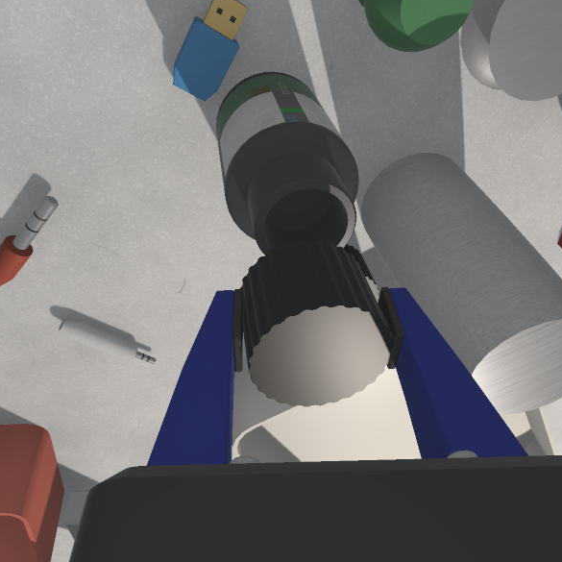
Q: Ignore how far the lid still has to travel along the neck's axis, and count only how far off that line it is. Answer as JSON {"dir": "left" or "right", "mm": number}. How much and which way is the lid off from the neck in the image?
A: {"dir": "left", "mm": 7.2}
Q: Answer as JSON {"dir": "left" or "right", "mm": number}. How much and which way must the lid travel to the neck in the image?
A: {"dir": "right", "mm": 7.2}
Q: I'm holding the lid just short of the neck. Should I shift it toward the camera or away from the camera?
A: I should shift it toward the camera.
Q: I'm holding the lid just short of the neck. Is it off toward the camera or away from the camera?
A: It's off away from the camera.
